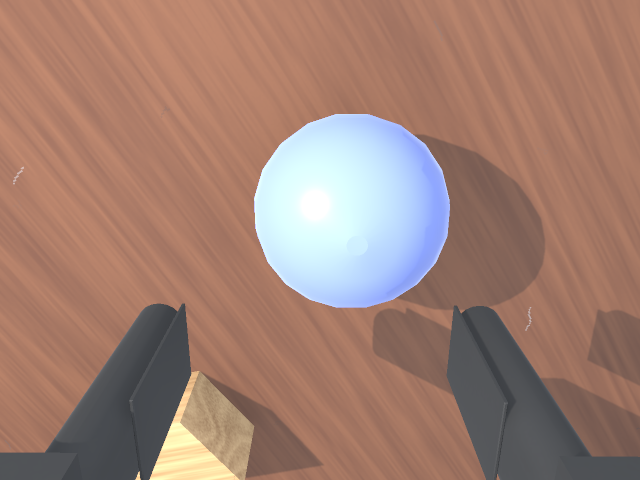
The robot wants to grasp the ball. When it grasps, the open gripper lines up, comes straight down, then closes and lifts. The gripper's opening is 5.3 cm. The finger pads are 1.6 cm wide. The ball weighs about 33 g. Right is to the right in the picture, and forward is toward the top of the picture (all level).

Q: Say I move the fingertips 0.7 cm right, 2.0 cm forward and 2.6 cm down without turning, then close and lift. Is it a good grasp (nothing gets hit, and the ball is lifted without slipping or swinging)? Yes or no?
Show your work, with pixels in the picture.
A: Open fingertips: (235, 210) and (459, 211)
Their height above the table: 2.8 cm
Way in: clear.
The fingers overlap it by 1.9 cm from their tips.
Width at the pads: 4.5 cm
Once gripped, the pads press on it about 10° from head-on.
Weight: about 33 g
Center of mass: (351, 211), 0.2 cm horizontally from the middle of where it's gripped
The pads can hold that.
Answer: Yes

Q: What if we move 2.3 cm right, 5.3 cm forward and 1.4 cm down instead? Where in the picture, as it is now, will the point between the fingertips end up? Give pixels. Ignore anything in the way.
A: (437, 64)

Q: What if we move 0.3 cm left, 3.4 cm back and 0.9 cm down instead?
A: (308, 446)

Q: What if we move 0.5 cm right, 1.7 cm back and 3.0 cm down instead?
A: (337, 336)
